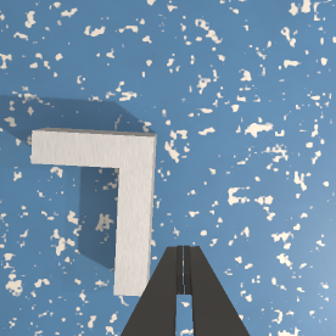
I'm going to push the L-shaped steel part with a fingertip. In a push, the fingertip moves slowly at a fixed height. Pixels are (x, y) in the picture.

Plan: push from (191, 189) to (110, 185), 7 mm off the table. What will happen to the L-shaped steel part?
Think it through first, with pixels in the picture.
In the picture, it goes mostly left.
The center of mass is at (117, 188).
The push's line passes through the center of mass.
Pushing left, through the center of mass, slides it with almost no turn.
Answer: It slides along with almost no turn.
